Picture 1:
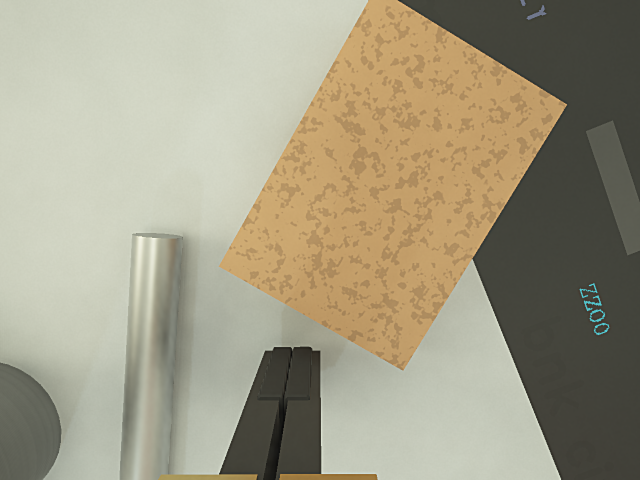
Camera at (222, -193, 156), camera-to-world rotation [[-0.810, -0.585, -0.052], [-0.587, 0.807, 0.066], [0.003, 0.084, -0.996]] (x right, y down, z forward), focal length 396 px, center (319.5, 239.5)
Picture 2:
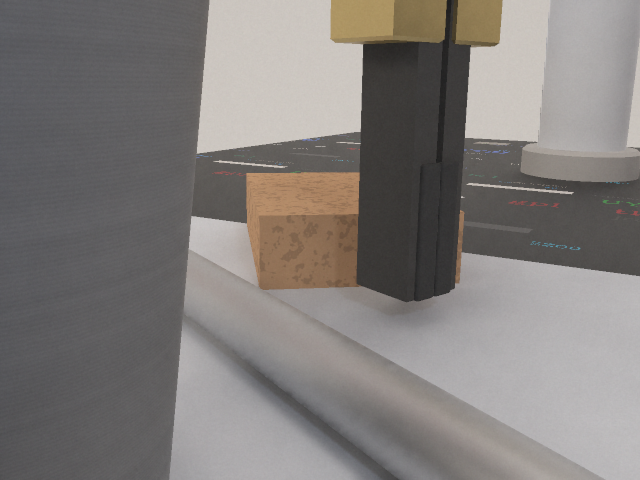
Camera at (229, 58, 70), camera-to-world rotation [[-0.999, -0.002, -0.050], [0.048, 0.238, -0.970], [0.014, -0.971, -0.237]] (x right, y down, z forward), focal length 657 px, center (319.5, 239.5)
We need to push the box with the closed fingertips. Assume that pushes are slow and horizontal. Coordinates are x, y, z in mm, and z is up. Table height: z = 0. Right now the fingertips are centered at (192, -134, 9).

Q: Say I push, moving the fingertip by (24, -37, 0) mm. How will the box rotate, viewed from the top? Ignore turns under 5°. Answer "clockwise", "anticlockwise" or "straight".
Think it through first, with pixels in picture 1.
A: The push goes from (292, 377) to (298, 263).
In picture 1, it goes mostly up.
The center of mass is at (383, 188).
The push's line passes left of the center of mass.
Pushing up, left of the center of mass, turns it clockwise.
Answer: clockwise

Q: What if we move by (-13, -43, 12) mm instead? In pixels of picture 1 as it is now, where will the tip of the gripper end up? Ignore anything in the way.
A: (391, 316)

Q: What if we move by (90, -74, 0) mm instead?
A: (211, 75)

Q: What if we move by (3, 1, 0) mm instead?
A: (284, 373)
